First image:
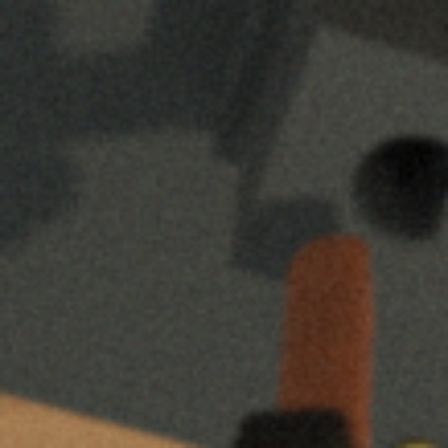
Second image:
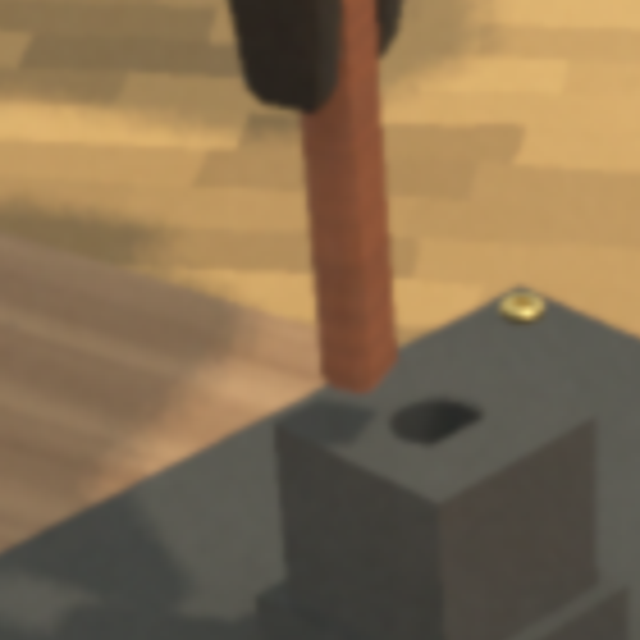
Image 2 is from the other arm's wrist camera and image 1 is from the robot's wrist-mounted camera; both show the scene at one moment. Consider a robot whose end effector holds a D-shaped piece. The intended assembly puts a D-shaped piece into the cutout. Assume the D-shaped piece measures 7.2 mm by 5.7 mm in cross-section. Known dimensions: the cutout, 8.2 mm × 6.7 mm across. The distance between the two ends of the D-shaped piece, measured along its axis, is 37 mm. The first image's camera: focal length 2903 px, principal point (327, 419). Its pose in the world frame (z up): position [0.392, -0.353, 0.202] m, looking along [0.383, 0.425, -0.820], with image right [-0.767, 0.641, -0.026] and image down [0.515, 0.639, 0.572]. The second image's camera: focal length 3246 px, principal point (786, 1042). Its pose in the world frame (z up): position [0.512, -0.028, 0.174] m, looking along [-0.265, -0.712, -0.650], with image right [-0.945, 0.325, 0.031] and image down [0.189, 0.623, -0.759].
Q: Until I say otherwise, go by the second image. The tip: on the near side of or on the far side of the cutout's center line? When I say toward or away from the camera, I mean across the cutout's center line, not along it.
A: near side
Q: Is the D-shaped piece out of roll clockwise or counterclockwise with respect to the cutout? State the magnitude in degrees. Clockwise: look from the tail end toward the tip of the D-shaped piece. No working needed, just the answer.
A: 22° counterclockwise
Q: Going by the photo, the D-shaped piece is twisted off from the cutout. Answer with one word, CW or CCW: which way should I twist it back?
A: CW
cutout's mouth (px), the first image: (412, 190)
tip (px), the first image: (340, 280)
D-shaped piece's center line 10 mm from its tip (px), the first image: (336, 363)
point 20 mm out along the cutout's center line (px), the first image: (412, 350)
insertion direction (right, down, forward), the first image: [0.03, -0.57, 0.82]
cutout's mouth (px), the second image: (435, 419)
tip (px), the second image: (362, 371)
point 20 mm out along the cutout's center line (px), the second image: (426, 208)
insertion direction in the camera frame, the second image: [-0.03, 0.76, 0.65]
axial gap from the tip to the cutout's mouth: 6 mm
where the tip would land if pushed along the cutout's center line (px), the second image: (366, 428)
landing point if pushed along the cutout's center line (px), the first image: (342, 237)
